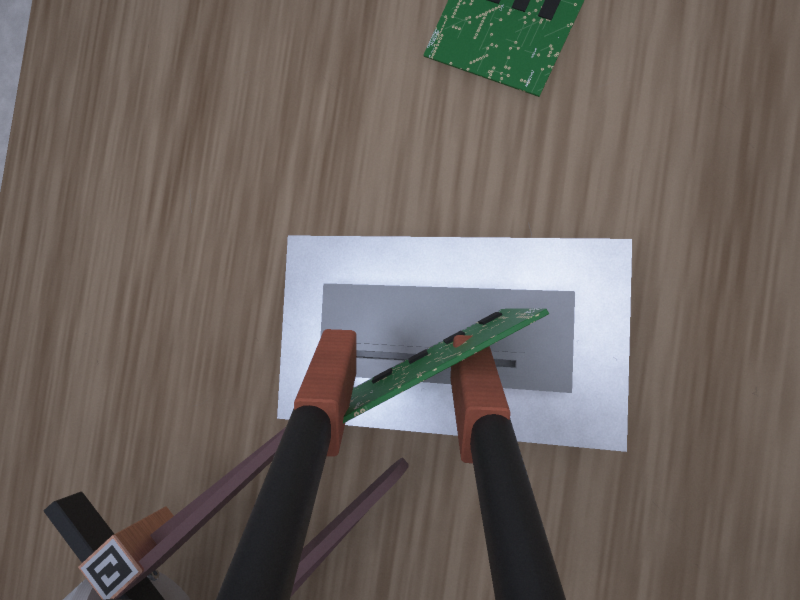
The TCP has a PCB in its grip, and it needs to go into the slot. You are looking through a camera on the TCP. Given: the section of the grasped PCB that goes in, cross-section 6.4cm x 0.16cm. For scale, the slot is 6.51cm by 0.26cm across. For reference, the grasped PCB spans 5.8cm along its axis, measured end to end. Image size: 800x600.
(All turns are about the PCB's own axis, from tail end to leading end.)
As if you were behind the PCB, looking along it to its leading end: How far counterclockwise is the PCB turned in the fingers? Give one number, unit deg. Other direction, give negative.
+31

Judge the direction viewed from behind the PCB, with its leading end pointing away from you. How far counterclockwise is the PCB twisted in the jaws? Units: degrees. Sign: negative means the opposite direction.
+31

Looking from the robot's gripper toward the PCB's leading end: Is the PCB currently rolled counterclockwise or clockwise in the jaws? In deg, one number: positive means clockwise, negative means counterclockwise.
-31

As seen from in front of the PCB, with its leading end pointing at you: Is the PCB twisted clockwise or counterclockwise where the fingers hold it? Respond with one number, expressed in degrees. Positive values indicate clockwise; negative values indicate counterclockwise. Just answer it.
+31
